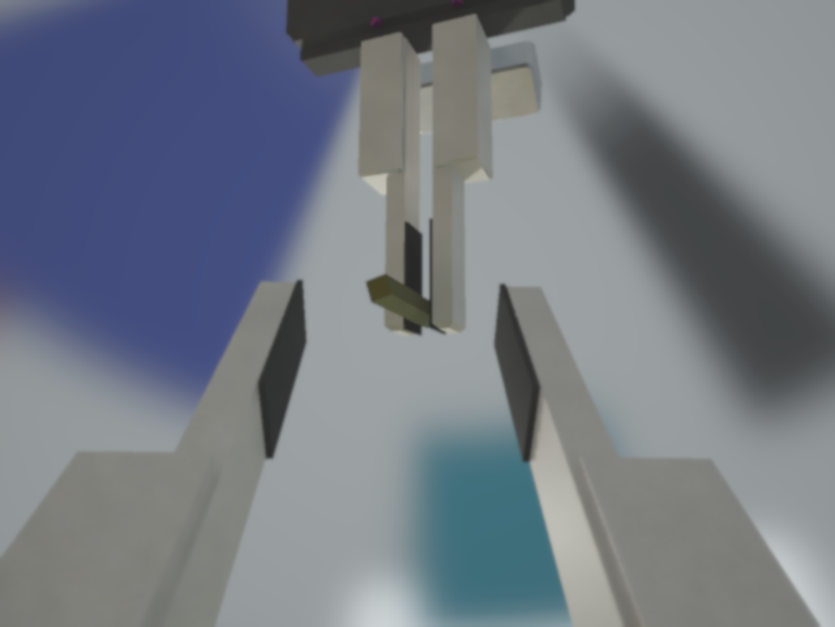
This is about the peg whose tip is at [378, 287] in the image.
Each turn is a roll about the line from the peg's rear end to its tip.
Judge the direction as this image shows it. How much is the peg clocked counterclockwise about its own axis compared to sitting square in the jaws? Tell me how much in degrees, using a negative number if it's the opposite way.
17

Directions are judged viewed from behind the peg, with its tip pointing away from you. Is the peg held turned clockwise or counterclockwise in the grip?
clockwise
